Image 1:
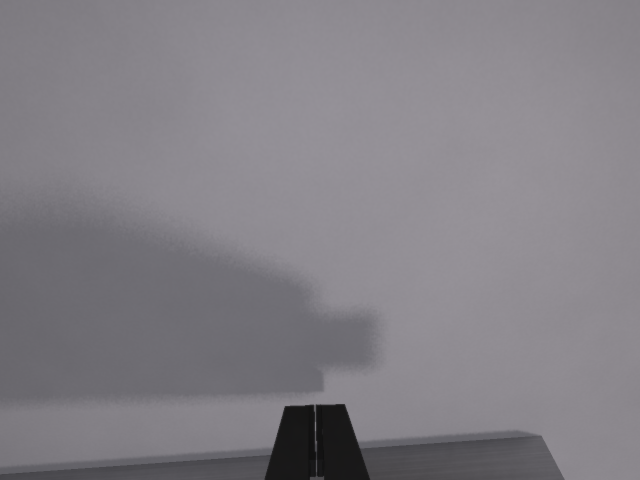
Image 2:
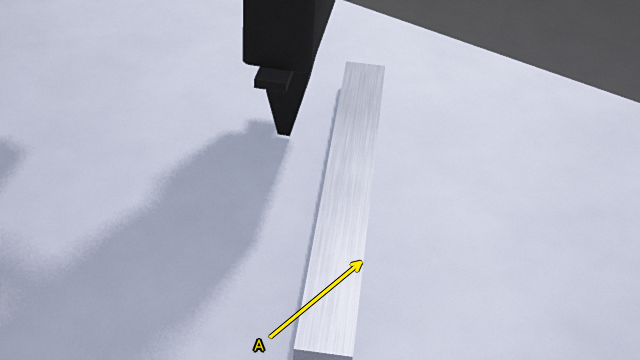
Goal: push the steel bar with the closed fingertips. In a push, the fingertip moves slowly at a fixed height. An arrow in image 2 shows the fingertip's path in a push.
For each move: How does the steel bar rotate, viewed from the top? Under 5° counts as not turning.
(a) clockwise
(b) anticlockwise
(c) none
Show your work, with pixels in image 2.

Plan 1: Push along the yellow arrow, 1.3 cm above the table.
Center of mass: (347, 191)
Path: (270, 336) to (360, 262)
Looking along the push, its line passes 4.1 cm right of the center of mass.
Pushing on the right turns it counterclockwise.
Answer: b
